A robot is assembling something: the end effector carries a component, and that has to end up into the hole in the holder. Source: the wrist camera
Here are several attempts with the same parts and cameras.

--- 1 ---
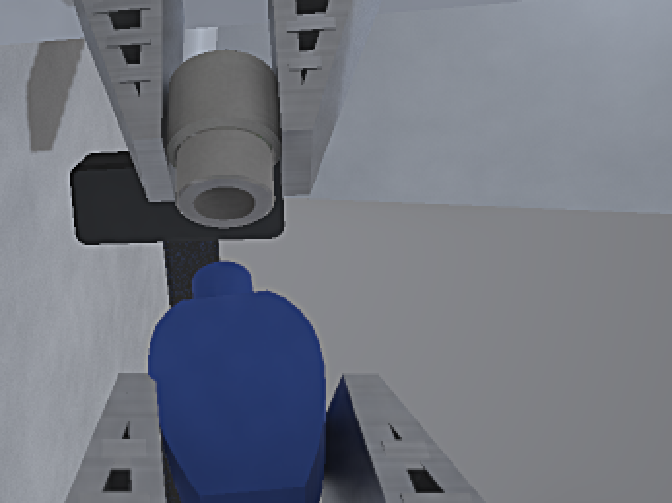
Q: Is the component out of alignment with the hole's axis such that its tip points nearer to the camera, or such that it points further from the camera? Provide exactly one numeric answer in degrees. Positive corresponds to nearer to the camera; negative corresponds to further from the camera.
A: -11
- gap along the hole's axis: 10.0 mm

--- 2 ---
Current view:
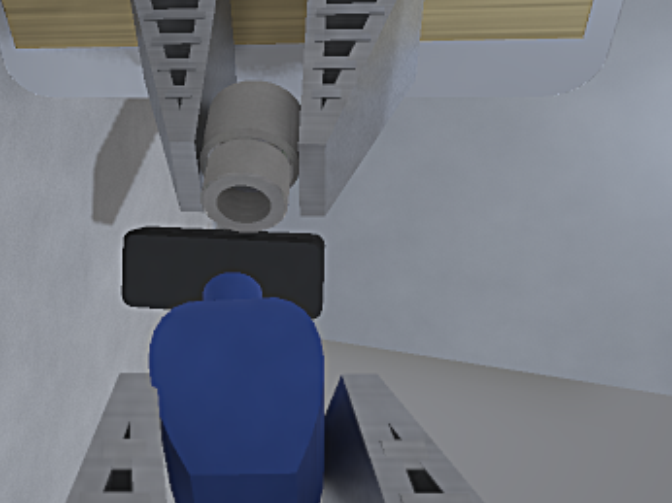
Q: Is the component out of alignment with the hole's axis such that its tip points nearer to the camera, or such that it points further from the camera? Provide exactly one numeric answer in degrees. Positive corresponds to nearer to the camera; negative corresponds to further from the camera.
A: -9
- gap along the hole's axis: 20.4 mm

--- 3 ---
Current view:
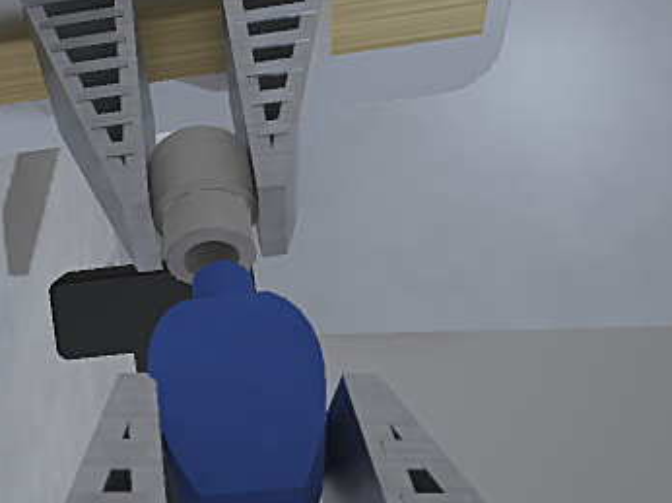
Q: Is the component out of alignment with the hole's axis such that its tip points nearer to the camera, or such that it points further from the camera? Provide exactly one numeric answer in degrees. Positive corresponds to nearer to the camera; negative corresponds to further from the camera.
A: 0
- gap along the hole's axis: 8.8 mm

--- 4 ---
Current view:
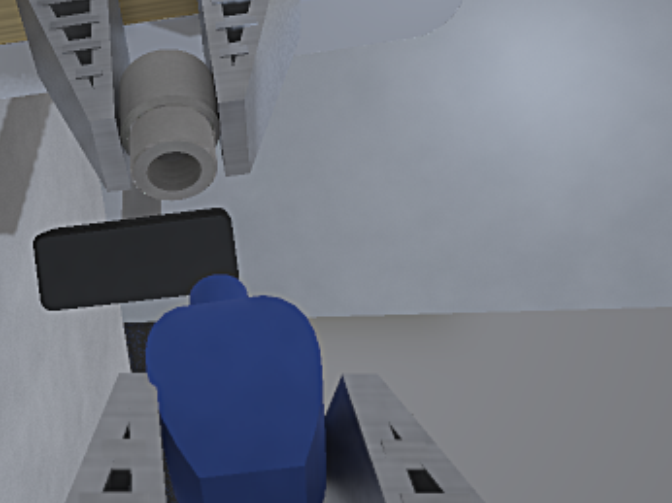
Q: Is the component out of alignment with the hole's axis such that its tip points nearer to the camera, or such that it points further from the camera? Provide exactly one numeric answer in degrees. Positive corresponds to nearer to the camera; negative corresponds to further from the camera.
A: -9
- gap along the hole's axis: 23.2 mm

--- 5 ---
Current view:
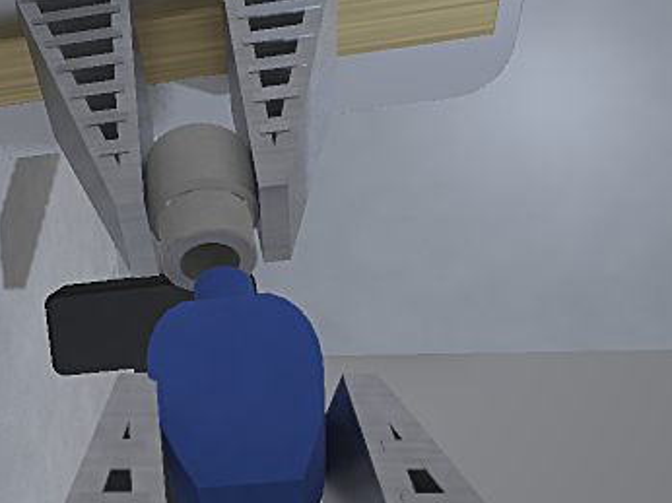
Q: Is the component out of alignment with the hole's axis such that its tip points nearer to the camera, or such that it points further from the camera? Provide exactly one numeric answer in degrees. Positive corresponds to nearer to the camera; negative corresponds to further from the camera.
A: -2
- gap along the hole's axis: 3.6 mm

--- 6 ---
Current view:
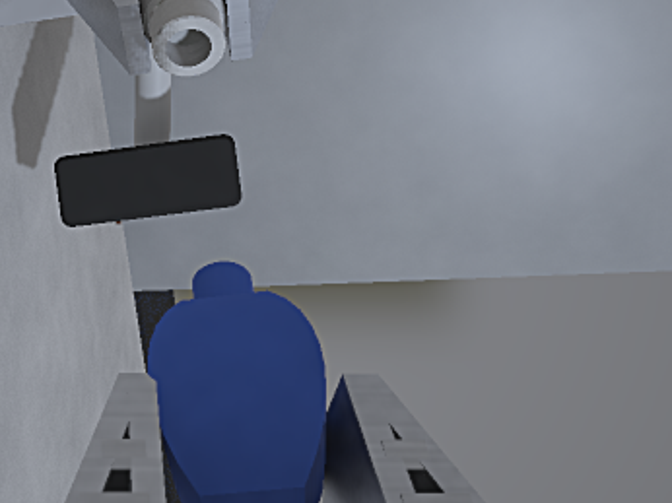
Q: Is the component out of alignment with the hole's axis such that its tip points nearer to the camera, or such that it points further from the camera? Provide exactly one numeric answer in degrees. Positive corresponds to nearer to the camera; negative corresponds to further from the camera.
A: 0
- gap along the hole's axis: 58.8 mm

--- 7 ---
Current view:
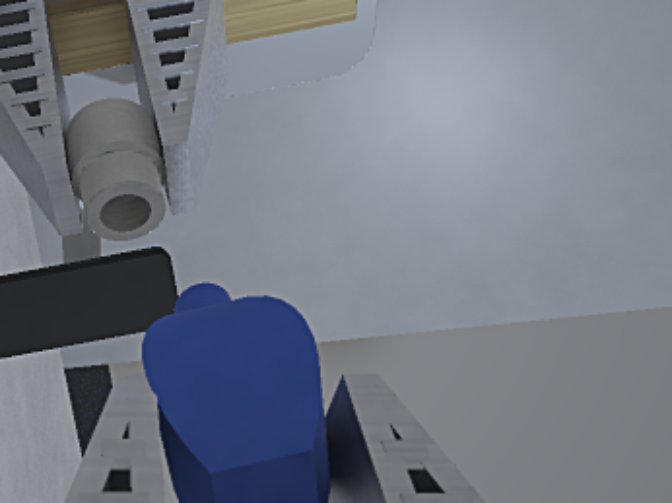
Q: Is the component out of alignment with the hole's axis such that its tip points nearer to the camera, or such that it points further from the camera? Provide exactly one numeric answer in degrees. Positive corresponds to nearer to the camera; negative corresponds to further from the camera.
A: -11
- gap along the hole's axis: 25.4 mm
